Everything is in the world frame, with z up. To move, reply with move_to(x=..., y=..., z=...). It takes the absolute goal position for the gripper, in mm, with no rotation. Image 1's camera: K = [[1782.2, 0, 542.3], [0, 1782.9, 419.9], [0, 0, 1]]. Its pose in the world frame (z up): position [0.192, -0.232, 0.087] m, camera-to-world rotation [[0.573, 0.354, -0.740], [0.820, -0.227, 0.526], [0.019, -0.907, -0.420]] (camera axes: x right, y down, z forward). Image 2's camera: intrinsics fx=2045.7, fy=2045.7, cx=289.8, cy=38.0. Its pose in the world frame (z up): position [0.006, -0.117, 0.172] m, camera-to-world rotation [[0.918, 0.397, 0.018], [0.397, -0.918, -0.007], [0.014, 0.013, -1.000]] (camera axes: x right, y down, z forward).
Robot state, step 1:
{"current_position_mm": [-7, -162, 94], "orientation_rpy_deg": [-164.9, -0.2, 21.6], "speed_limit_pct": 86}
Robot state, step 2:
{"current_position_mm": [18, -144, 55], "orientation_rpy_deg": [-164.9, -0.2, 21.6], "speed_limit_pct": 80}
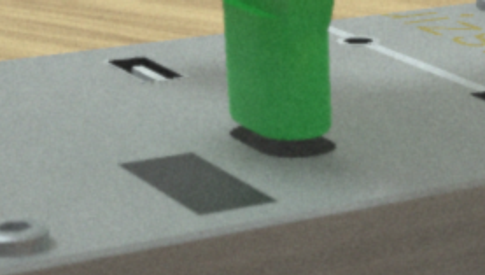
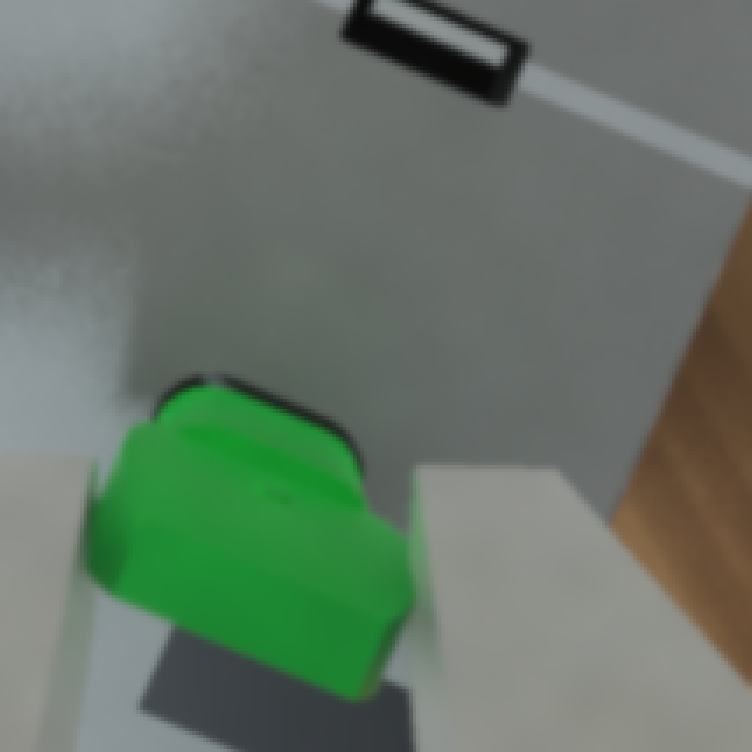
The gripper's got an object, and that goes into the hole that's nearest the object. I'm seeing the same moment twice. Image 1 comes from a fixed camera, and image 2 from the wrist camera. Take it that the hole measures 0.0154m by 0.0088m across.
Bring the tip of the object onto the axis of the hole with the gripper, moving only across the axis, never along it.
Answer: move_to(x=18, y=-144, z=55)
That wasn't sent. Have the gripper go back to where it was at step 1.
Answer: move_to(x=-7, y=-162, z=94)
